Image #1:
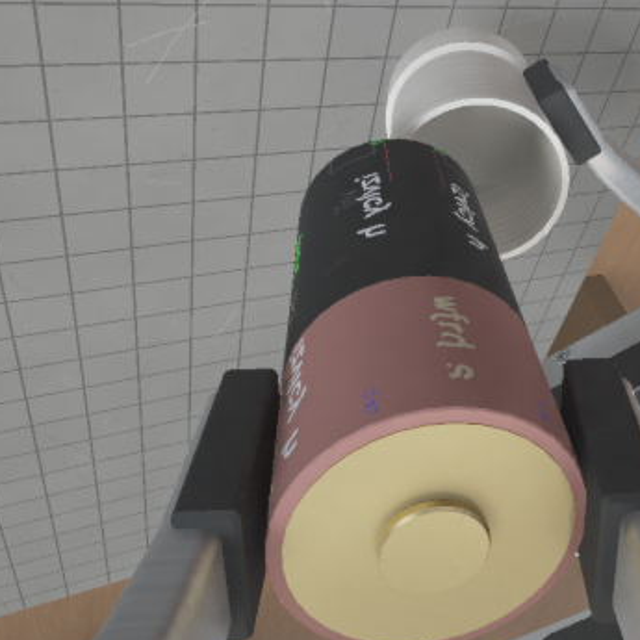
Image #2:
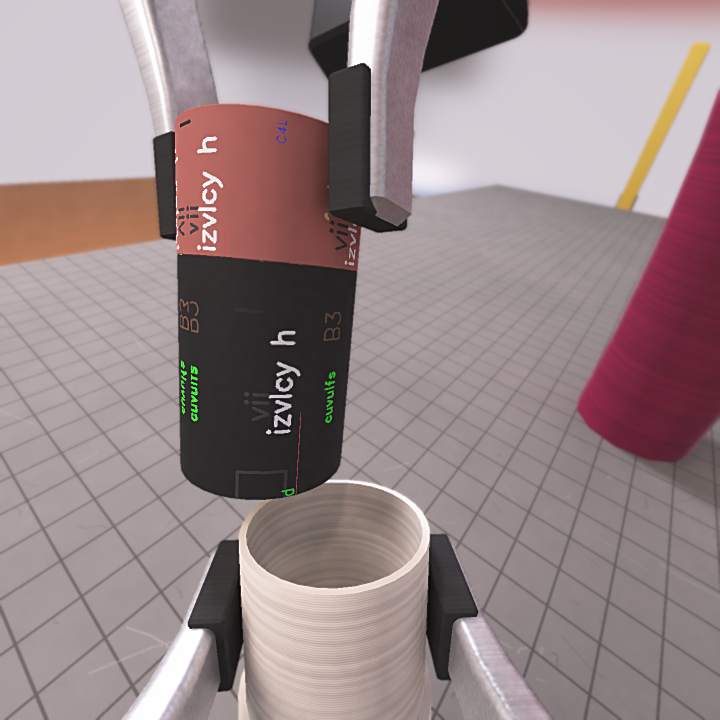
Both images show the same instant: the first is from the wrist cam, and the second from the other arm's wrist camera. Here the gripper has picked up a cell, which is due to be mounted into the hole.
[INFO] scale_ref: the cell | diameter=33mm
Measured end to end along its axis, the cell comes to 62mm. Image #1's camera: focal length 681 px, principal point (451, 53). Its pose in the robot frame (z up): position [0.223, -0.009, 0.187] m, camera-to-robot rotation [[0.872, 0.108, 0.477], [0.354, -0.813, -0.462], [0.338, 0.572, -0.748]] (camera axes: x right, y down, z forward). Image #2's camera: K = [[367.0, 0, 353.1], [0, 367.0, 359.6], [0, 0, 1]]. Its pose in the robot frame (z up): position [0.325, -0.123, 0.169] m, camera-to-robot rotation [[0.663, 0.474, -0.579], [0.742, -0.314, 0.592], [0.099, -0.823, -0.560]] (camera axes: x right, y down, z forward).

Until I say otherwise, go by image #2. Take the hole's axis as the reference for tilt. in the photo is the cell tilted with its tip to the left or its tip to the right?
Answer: left
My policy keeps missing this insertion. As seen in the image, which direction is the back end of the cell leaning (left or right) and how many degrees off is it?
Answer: Right, 4.1 degrees
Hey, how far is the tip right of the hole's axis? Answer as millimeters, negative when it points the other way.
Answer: -14.2
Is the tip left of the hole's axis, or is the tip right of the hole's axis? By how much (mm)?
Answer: left, 14.2 mm
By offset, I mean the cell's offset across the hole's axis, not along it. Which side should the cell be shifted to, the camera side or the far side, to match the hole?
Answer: The camera side, 9.7 mm.
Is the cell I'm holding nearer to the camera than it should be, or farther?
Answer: It's farther than it should be.
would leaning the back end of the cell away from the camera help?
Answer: yes
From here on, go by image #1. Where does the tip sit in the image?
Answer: (390, 219)
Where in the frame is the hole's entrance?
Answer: (477, 184)
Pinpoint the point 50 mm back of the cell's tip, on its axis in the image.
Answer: (420, 448)
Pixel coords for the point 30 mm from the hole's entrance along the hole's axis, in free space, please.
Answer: (494, 272)
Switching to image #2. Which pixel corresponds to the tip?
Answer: (264, 456)
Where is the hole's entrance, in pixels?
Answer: (335, 523)
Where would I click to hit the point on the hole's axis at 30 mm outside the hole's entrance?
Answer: (334, 375)
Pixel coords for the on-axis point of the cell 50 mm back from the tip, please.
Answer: (274, 210)
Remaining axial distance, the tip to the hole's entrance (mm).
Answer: 10.9 mm
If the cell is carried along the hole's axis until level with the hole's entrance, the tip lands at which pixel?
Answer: (266, 503)
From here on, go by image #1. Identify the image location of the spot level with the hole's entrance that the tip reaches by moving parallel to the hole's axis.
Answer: (392, 190)
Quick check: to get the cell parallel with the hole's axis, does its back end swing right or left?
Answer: left
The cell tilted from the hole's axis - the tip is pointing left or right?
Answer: left
